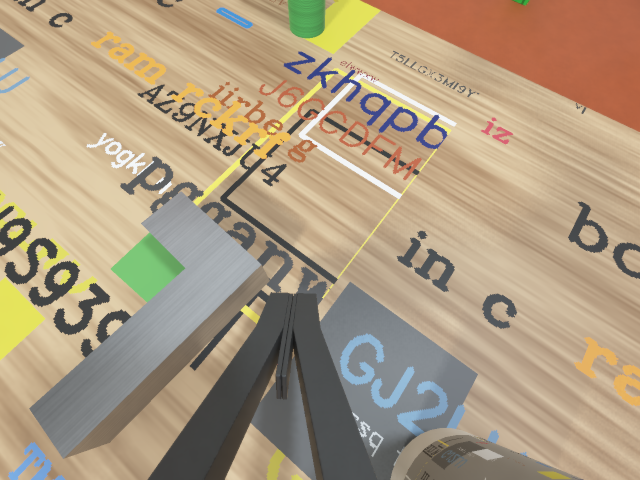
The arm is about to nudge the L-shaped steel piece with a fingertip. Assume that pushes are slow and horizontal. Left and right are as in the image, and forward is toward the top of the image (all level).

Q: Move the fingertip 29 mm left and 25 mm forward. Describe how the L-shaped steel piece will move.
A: It slides, and turns counterclockwise by about 25° (seen from above).
